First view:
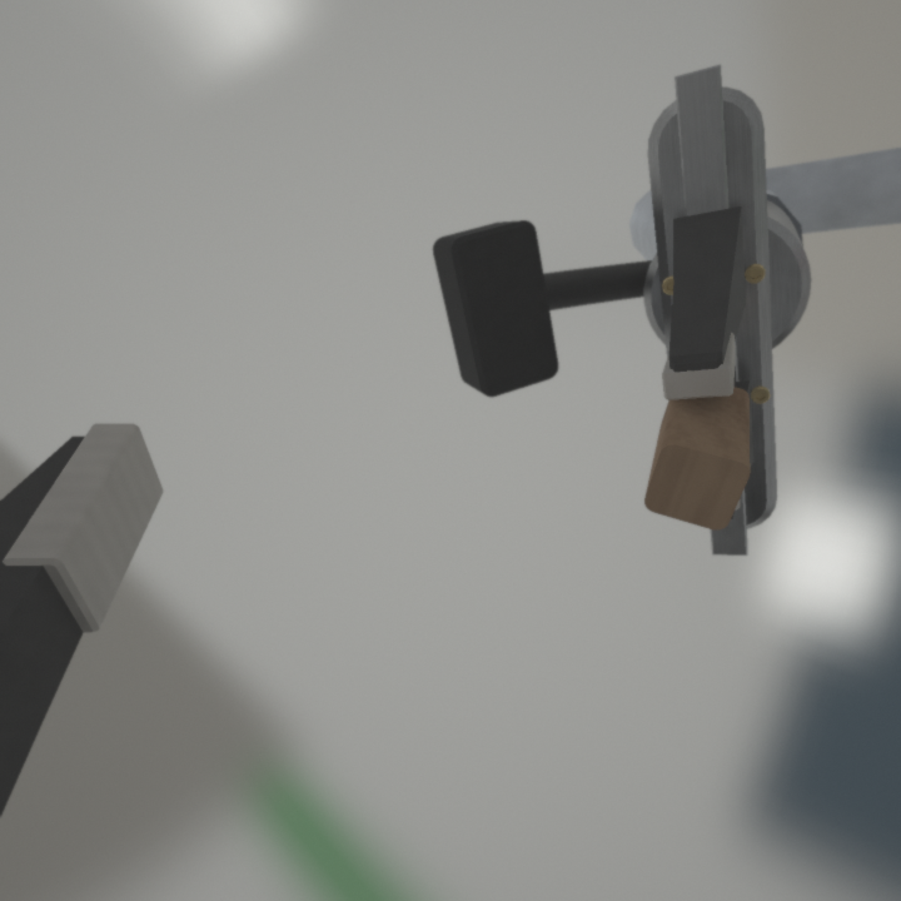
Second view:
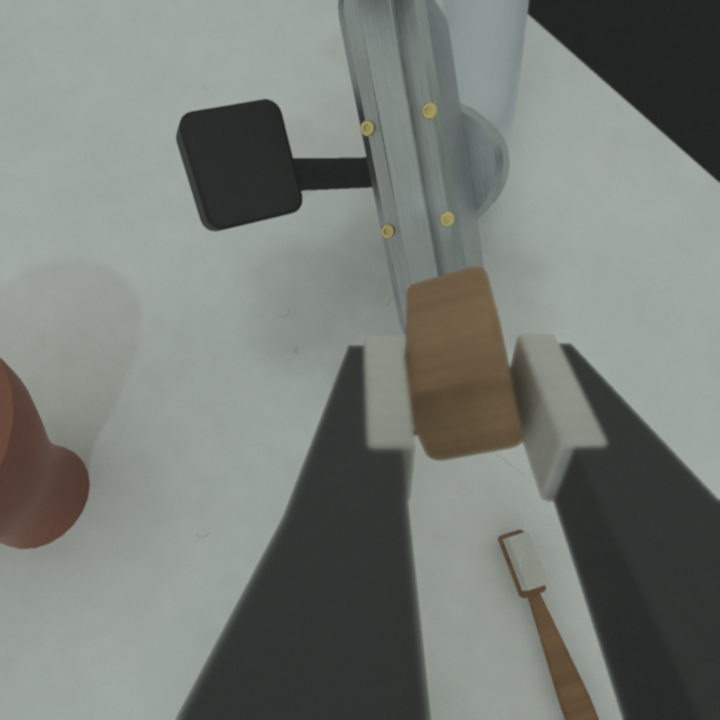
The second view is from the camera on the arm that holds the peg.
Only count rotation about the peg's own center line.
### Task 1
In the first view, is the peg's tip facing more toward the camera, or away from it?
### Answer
Toward
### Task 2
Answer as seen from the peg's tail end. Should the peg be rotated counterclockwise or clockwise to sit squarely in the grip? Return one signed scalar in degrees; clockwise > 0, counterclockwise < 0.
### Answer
21
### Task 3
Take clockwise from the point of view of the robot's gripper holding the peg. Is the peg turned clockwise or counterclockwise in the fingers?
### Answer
Counterclockwise
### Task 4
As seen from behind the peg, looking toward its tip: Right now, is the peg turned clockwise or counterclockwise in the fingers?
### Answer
Counterclockwise
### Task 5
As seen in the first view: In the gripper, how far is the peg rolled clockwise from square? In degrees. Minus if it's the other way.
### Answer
21
